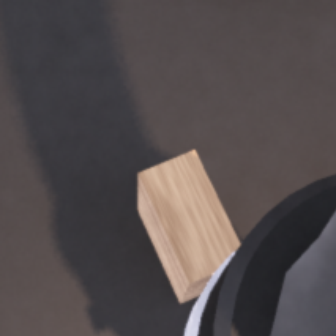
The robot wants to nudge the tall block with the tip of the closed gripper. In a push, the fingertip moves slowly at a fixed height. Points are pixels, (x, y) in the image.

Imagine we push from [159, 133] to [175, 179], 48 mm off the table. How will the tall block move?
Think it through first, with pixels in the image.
In the image, it goes mostly down.
The center of mass is at [187, 232]. Projected to the push's height, it's at [189, 222].
The push's line passes through the center of mass.
Pushing down, through the center of mass, slides it with almost no turn.
Answer: It slides along with almost no turn.
